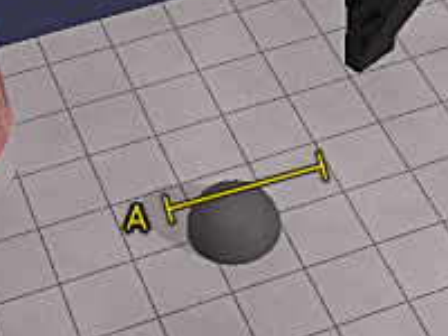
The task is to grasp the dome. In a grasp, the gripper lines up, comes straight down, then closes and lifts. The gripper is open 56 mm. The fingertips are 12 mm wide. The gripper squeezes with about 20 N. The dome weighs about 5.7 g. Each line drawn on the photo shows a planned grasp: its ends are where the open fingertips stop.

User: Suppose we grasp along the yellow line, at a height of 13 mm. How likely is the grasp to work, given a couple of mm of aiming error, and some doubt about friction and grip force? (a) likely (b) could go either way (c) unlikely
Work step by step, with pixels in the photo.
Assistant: Open fingertips: (168, 209) and (322, 165)
Way in: clear.
The fingers overlap it by 4 mm from their tips.
They meet a corner or a slope.
That's too steep for friction to hold.
Answer: c
